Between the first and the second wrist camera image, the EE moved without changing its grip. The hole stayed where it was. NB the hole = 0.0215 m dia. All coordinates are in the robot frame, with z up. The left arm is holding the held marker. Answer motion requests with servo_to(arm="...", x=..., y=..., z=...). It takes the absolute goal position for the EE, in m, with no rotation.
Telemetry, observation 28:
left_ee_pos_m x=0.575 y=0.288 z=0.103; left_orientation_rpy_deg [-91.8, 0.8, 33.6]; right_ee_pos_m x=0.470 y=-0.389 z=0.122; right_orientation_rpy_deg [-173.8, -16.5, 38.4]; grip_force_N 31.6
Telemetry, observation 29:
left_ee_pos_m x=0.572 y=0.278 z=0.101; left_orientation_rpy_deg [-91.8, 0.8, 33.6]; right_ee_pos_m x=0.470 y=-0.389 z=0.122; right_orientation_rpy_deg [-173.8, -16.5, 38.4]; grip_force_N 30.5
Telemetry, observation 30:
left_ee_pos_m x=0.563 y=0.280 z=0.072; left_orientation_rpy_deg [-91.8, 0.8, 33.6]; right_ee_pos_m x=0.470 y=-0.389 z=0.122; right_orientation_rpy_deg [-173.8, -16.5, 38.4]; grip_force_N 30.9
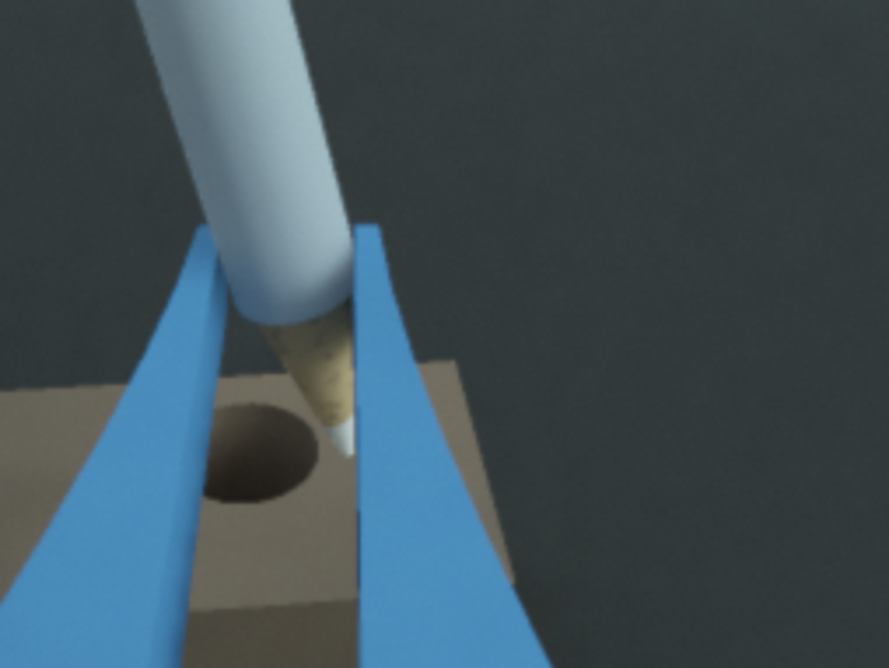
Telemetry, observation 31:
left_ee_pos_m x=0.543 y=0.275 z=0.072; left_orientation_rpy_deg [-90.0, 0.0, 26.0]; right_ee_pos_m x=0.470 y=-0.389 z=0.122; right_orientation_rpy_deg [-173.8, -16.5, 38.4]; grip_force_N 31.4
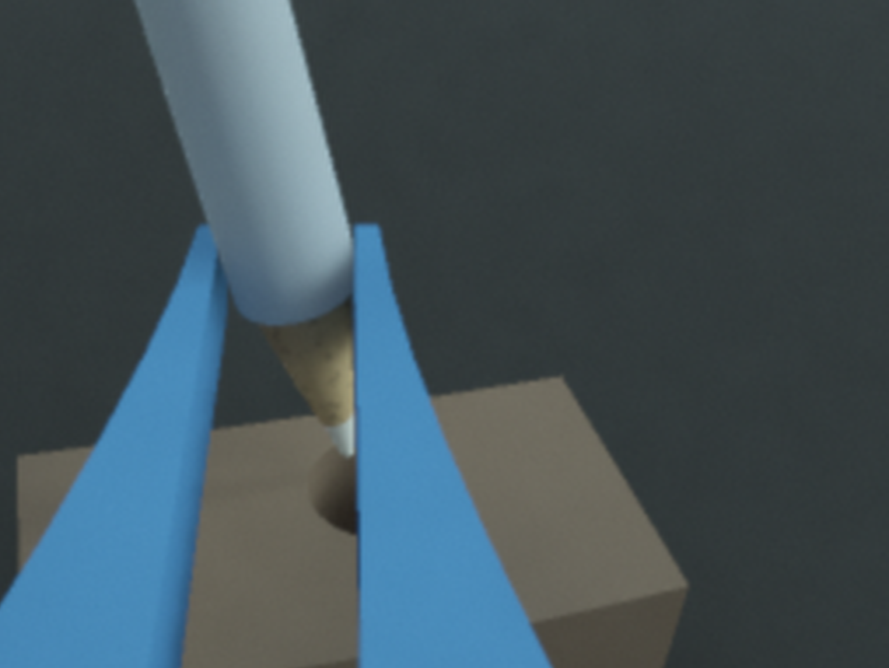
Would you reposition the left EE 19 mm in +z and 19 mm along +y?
servo_to(arm="left", x=0.543, y=0.294, z=0.091)

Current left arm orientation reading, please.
[-90.0, 0.0, 26.0]
